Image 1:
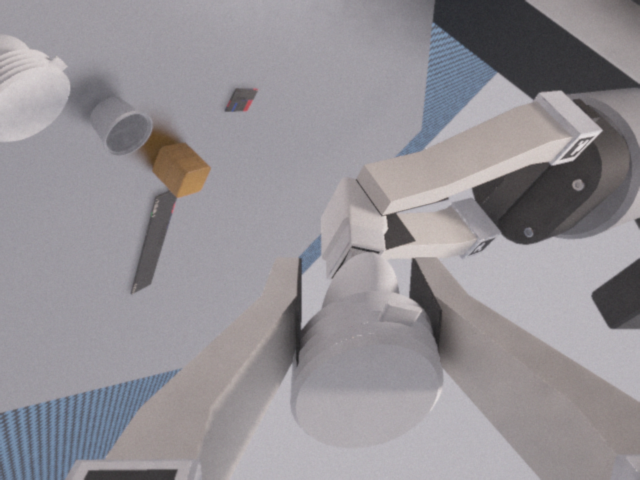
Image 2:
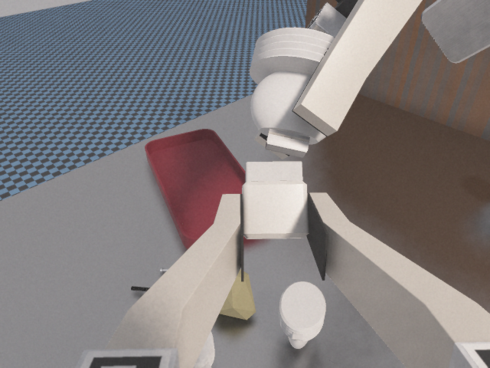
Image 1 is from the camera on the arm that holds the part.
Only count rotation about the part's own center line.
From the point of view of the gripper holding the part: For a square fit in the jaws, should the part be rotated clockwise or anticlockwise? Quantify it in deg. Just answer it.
17.0° anticlockwise
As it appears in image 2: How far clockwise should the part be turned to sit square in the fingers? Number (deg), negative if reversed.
17.0
